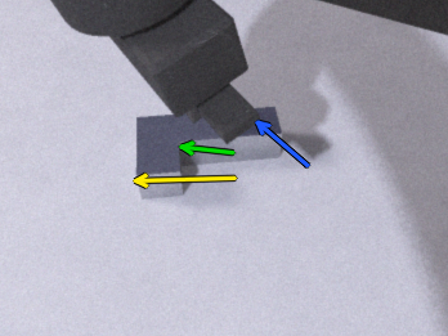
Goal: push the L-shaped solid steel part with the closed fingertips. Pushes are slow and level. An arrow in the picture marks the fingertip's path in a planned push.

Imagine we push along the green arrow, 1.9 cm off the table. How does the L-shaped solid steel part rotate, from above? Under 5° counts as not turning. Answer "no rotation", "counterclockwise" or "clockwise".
no rotation
